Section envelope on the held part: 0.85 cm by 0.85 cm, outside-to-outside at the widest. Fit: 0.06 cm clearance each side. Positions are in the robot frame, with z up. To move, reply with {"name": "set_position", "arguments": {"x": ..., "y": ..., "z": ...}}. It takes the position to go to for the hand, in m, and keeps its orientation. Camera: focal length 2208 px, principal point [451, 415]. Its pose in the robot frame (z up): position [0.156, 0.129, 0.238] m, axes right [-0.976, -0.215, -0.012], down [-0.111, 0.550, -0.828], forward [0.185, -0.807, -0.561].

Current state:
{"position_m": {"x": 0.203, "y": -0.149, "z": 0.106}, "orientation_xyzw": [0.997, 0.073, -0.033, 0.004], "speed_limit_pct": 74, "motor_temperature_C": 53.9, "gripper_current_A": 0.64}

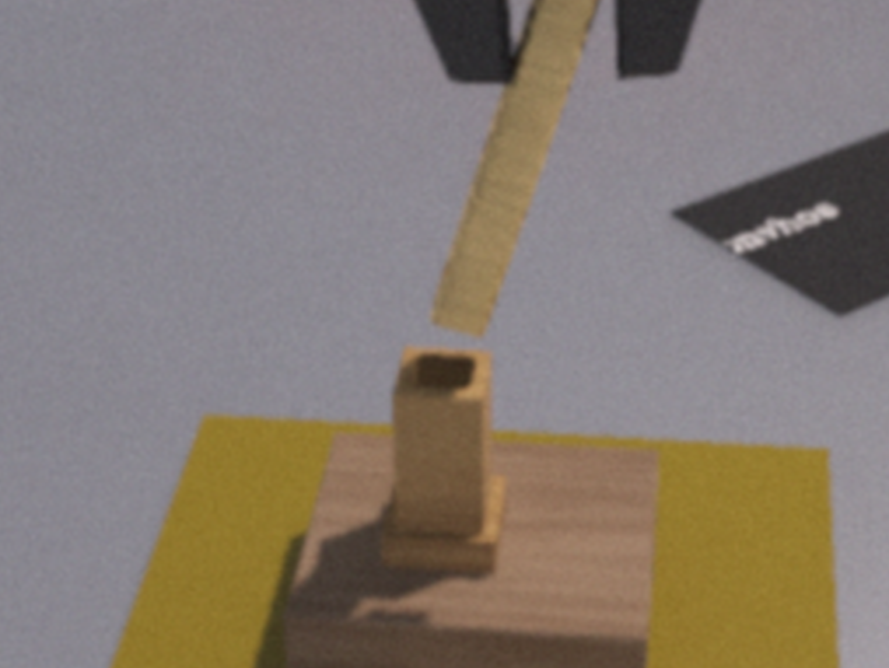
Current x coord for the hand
0.203
